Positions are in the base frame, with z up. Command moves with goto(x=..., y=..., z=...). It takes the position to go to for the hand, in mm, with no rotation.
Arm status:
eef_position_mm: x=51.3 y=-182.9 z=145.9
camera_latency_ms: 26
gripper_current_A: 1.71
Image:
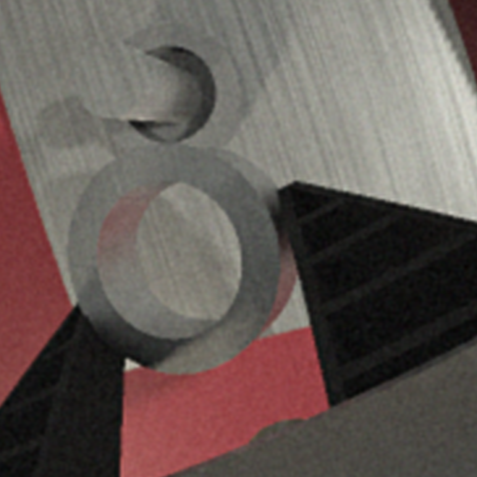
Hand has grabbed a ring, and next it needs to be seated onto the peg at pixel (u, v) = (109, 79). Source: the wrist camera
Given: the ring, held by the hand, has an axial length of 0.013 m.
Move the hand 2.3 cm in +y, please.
goto(x=51.3, y=-159.9, z=145.9)
